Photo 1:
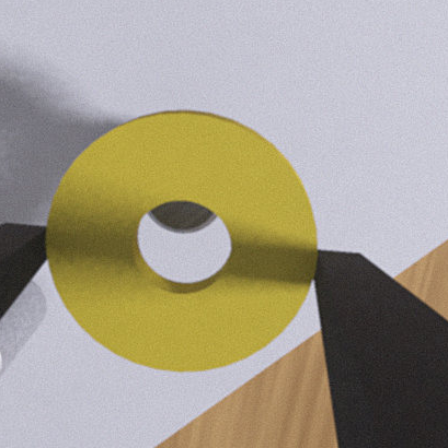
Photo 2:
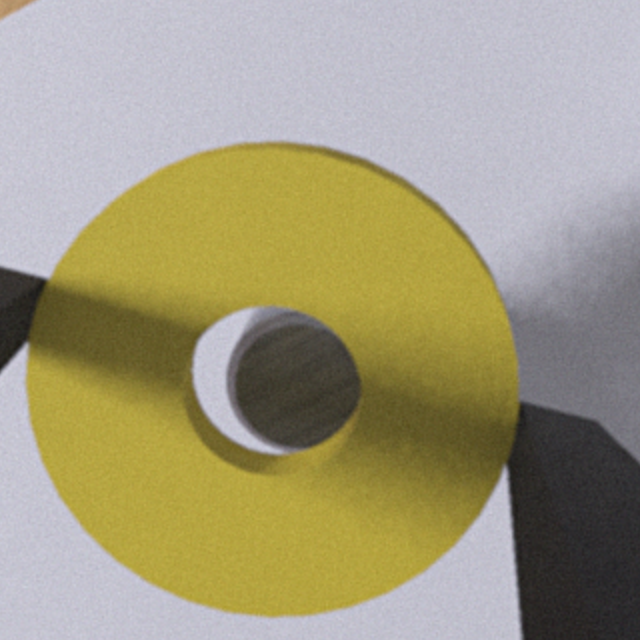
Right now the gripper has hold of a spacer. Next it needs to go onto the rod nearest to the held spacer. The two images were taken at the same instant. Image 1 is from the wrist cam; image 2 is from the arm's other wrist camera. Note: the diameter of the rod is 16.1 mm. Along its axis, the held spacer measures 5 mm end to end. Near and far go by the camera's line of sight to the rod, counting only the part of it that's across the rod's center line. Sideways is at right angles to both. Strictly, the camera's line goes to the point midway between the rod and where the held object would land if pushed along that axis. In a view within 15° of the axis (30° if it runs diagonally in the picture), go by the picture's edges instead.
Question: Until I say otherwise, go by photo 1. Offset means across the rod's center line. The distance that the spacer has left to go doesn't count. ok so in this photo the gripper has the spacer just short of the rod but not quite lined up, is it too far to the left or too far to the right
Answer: too far to the right
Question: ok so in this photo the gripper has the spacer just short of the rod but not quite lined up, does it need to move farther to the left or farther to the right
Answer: farther to the left
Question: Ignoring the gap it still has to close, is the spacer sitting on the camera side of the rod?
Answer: No
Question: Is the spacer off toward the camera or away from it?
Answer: away
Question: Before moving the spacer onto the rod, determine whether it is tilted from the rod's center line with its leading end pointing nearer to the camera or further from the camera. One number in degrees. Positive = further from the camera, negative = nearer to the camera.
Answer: 0
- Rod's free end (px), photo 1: (182, 195)
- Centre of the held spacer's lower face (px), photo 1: (185, 238)
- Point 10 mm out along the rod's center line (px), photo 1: (174, 211)
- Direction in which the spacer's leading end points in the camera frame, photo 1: [0.01, -0.17, 0.99]
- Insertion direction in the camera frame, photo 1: [0.01, -0.17, 0.99]
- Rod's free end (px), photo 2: (299, 387)
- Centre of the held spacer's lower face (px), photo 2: (278, 373)
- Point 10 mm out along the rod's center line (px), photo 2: (287, 427)
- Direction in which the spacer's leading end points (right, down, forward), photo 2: [0.01, -0.17, 0.99]
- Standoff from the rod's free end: 10 mm
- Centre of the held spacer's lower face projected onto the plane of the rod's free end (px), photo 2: (291, 339)
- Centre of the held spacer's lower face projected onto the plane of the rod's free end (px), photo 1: (191, 220)
